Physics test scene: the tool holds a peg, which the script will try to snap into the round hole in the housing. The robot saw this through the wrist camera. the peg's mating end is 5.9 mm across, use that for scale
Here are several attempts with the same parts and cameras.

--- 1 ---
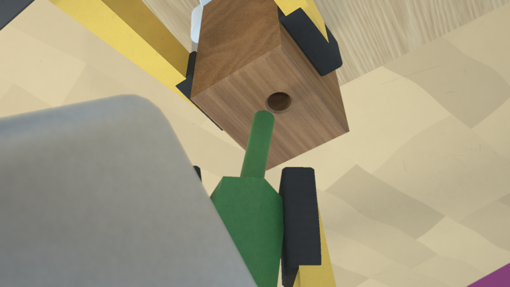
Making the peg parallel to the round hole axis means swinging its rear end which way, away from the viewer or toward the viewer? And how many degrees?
away, 3 degrees
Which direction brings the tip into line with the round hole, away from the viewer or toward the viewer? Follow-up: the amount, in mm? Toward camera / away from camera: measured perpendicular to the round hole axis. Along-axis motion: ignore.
toward, 2.2 mm
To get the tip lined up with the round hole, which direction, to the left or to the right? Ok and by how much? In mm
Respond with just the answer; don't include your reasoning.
right, 4.4 mm
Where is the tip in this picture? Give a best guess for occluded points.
(264, 116)
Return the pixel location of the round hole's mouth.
(279, 103)
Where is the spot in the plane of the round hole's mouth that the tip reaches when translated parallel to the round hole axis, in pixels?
(264, 110)
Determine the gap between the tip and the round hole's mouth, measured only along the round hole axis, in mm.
2.8 mm

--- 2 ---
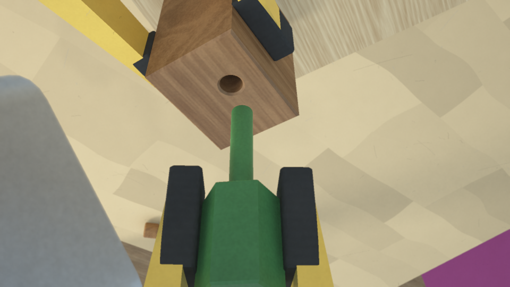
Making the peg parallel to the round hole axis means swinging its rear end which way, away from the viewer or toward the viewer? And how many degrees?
0 degrees
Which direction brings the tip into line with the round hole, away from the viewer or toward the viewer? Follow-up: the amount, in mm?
toward, 0.2 mm
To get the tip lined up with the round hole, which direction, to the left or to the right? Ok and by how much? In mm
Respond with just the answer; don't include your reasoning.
left, 3.4 mm
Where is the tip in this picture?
(242, 110)
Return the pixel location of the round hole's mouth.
(231, 85)
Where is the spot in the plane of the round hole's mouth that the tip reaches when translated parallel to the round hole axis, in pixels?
(242, 86)
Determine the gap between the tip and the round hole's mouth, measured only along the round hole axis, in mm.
10.5 mm

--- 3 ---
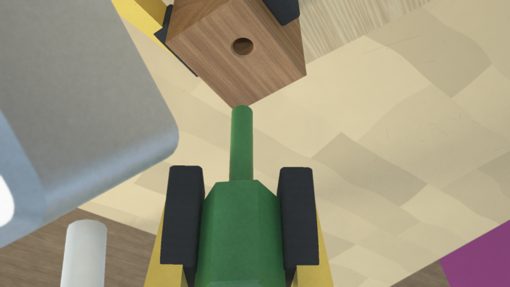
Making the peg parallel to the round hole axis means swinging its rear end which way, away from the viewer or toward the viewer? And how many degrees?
0 degrees
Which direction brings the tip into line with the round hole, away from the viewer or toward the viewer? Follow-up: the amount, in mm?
0.0 mm
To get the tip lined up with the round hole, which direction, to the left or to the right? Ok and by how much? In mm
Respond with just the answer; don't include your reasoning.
0.0 mm
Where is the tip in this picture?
(242, 110)
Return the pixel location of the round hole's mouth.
(243, 47)
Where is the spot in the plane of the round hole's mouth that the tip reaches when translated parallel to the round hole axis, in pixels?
(243, 47)
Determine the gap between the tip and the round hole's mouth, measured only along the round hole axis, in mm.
29.5 mm

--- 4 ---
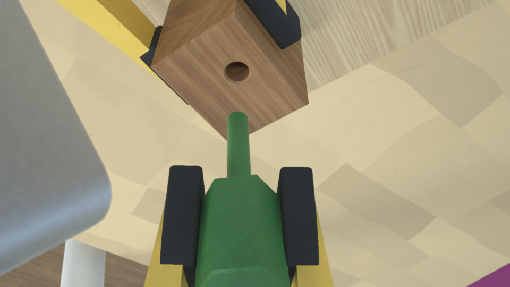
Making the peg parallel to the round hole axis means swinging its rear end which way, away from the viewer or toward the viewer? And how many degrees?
away, 3 degrees
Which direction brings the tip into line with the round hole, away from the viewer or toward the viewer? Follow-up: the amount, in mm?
toward, 7.5 mm
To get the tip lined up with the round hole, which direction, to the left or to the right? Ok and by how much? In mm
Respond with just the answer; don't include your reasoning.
left, 0.7 mm
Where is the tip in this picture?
(237, 117)
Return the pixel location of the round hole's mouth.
(237, 72)
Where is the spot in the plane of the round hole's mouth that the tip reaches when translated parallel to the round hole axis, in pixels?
(238, 93)
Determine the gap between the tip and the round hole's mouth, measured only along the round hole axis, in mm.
11.1 mm
